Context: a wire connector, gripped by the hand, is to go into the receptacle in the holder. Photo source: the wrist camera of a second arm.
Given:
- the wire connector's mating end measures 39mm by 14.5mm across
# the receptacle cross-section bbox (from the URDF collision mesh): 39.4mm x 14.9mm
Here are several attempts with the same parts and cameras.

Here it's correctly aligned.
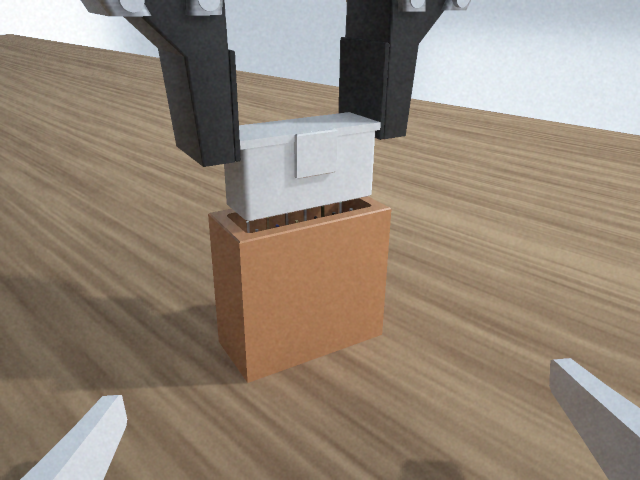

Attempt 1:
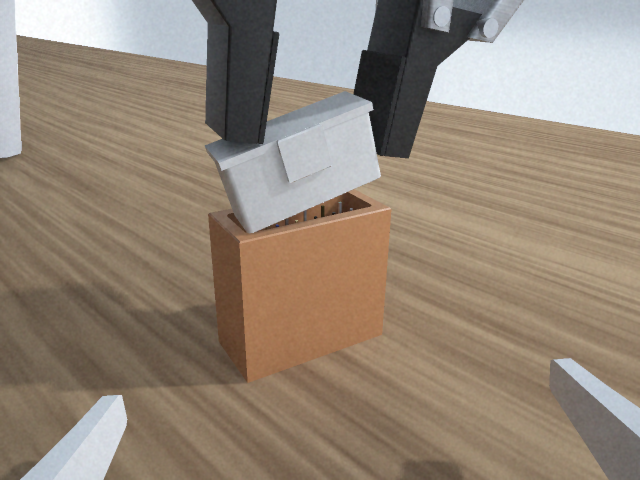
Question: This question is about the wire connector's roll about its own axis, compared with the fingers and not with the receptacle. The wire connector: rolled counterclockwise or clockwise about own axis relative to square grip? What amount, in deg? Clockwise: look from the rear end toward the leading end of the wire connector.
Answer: Counterclockwise, 1°
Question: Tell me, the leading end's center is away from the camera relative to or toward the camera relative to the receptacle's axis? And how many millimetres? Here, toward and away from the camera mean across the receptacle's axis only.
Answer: Toward, 3.5 mm
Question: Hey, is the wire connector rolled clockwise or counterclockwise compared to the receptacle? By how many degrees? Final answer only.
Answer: Clockwise, 7°
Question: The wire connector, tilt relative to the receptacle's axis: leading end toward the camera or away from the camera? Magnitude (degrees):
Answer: Away, 7°
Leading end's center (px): (307, 195)
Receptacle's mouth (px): (300, 210)
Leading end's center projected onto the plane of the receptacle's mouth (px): (307, 214)
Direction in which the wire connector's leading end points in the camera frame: [0.24, 0.82, 0.52]
